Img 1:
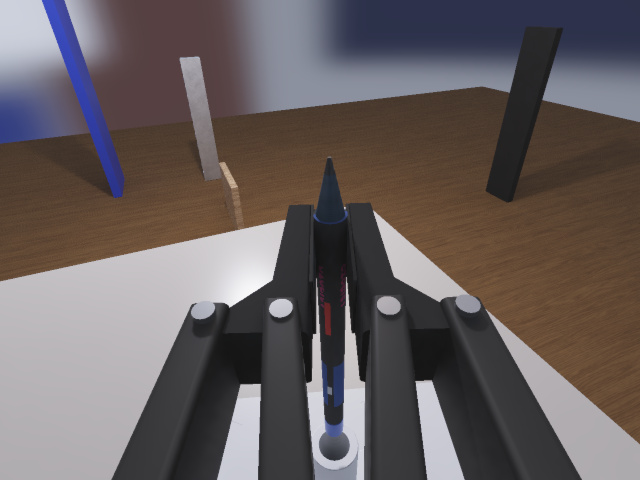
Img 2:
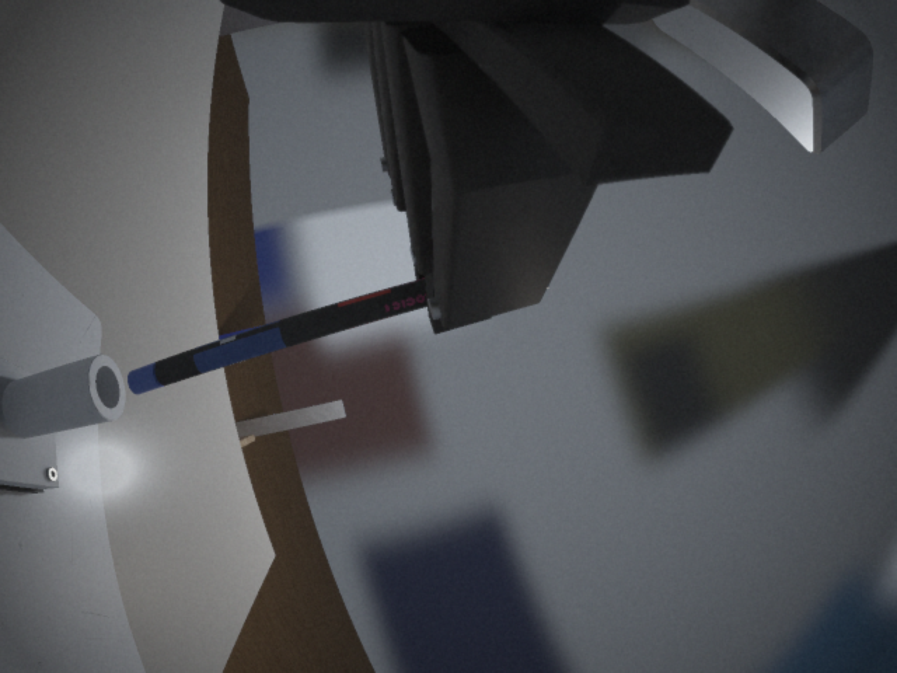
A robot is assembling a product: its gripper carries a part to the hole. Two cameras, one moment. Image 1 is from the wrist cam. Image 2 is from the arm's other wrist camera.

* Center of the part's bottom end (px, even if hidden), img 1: (334, 428)
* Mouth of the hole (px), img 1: (334, 444)
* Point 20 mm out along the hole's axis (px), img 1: (334, 422)
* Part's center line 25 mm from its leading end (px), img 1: (333, 404)
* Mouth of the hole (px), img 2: (108, 387)
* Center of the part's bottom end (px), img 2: (133, 383)
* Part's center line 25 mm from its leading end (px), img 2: (184, 365)
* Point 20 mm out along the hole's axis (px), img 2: (148, 377)
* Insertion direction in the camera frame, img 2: [-0.95, 0.21, -0.24]
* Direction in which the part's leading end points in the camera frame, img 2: [-0.95, 0.28, -0.13]
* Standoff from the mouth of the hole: 11.7 mm
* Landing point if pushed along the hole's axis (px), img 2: (110, 388)
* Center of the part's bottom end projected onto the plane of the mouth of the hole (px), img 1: (334, 441)

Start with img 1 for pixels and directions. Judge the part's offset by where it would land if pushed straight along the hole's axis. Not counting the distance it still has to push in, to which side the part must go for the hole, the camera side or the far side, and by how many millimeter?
To the camera side, 1.7 mm.

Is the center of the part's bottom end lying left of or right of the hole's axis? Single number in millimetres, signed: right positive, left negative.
-0.1

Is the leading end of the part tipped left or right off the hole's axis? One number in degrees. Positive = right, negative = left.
0

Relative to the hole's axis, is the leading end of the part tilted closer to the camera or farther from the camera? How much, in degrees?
7 degrees farther

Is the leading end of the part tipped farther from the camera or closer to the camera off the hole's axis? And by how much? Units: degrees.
7 degrees farther

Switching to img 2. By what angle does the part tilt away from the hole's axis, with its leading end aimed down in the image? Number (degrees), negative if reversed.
4

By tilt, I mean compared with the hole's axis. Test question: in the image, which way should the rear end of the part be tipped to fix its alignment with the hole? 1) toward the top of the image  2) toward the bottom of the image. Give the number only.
2
